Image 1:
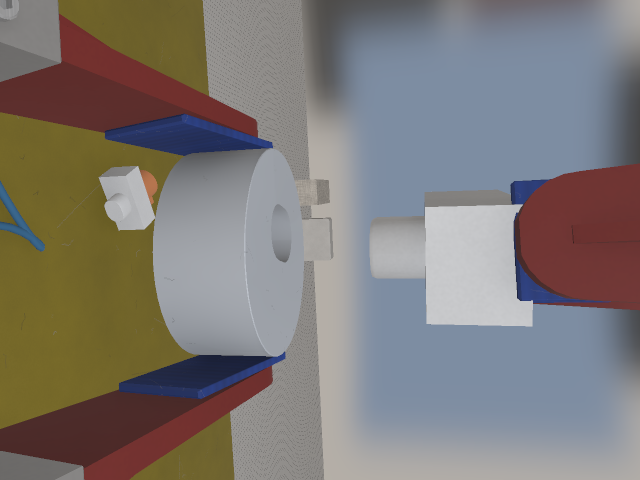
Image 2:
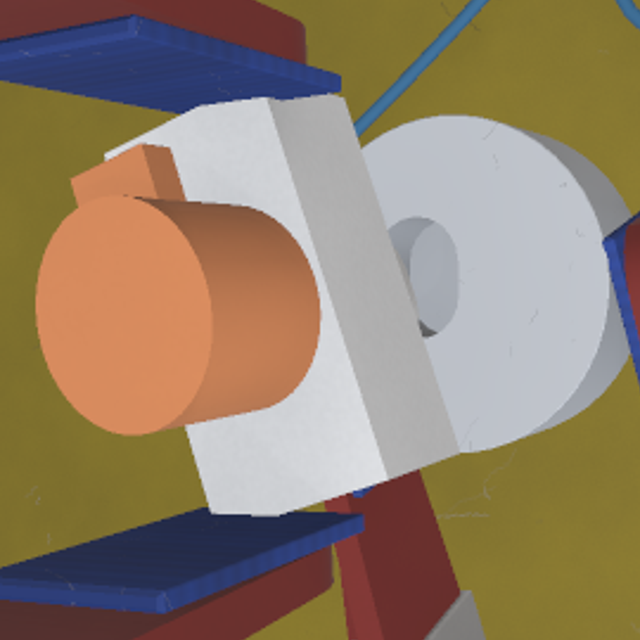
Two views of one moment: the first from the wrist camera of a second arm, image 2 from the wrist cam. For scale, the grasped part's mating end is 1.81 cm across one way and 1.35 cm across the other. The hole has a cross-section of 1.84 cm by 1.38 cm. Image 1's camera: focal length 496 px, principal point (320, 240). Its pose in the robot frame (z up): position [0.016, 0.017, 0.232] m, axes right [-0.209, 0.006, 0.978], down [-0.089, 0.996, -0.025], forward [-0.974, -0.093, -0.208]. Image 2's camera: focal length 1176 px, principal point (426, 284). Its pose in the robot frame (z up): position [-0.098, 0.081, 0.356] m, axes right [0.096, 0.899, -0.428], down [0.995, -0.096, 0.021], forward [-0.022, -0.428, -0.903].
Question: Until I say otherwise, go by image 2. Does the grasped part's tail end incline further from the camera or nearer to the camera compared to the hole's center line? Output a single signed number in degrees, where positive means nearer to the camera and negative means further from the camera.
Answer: 1
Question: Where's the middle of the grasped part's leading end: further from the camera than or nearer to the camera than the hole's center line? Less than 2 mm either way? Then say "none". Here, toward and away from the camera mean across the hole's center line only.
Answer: nearer
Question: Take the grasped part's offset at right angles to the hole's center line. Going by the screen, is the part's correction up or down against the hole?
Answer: The correction is up on the screen.
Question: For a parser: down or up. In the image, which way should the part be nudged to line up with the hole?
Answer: up
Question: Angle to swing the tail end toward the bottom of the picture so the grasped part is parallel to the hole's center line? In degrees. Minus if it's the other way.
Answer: 0
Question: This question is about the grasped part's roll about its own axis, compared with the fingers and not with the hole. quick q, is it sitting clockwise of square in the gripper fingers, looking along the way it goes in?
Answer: no
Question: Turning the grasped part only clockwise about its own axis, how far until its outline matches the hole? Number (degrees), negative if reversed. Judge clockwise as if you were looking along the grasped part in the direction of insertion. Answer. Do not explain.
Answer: 18
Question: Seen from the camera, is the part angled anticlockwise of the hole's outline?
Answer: Yes
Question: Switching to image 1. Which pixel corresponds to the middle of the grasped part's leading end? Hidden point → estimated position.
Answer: (373, 246)
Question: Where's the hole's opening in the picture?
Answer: (282, 233)
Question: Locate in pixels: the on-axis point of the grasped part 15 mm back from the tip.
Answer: (439, 246)
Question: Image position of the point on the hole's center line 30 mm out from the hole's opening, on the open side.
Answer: (403, 230)
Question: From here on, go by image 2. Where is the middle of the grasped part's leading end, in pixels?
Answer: (369, 299)
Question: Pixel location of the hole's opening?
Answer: (416, 277)
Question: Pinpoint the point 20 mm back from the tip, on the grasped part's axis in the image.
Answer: (289, 304)
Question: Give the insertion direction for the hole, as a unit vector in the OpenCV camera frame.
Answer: [0.43, -0.01, 0.90]
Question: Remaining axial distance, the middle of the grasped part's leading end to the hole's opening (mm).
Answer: 23.0 mm
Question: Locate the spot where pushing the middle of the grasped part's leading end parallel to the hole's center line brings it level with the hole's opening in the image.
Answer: (442, 296)
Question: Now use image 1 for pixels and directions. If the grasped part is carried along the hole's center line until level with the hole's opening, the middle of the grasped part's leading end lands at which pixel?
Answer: (278, 249)
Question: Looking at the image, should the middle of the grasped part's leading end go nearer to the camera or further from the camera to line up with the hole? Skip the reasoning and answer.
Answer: further
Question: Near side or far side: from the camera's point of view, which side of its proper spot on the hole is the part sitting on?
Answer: Near side
